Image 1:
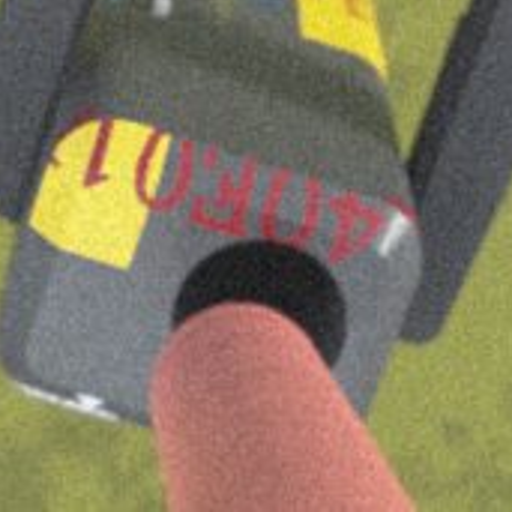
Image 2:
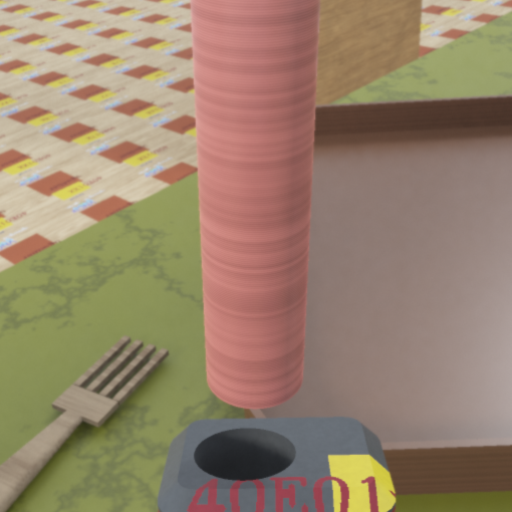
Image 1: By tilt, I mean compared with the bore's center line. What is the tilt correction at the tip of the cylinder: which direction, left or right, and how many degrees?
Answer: Right, 4°
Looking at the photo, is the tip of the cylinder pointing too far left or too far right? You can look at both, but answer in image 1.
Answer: It's pointing too far left.
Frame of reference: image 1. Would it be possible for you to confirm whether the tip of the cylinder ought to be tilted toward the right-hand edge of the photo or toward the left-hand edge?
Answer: It ought to be tilted toward the right-hand edge.
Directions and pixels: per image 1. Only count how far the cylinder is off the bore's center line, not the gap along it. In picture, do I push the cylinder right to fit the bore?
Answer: Yes
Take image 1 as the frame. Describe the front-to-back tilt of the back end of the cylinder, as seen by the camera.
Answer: Leaning toward the camera
